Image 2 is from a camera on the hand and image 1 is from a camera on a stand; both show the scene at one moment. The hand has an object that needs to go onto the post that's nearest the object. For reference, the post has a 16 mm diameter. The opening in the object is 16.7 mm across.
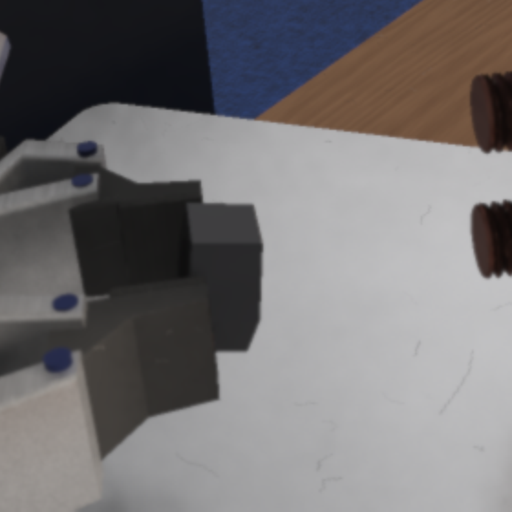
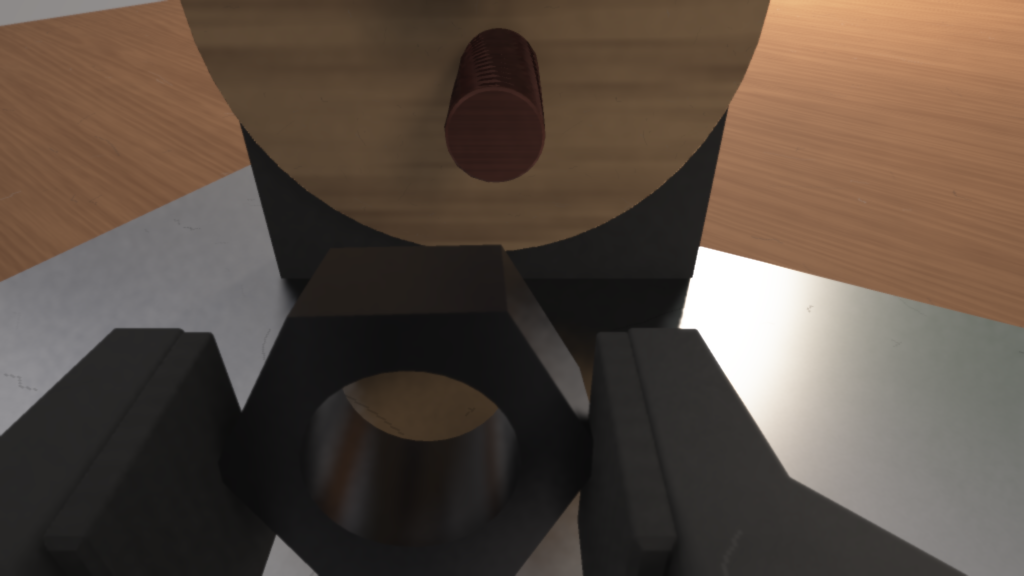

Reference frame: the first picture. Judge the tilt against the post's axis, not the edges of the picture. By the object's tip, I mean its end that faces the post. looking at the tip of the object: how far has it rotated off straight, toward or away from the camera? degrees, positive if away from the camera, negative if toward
+9°

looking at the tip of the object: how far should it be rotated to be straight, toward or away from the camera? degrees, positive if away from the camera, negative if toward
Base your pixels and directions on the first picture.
-9°

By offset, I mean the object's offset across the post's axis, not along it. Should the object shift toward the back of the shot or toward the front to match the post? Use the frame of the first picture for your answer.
Toward the front

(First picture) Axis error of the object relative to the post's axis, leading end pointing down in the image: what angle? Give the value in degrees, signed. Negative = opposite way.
8

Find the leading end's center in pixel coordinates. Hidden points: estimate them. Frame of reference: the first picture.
(251, 277)

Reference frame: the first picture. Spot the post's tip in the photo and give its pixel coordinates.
(479, 241)

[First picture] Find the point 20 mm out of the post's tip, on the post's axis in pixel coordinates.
(382, 255)

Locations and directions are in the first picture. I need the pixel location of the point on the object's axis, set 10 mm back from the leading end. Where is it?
(201, 277)

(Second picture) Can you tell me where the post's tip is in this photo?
(495, 137)

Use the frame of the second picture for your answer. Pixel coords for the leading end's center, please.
(425, 370)

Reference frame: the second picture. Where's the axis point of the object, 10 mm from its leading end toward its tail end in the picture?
(415, 435)

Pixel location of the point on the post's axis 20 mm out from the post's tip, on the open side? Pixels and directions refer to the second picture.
(491, 198)

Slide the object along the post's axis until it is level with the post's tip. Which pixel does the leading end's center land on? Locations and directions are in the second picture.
(459, 167)

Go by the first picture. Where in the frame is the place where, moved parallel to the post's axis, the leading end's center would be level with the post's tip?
(472, 246)
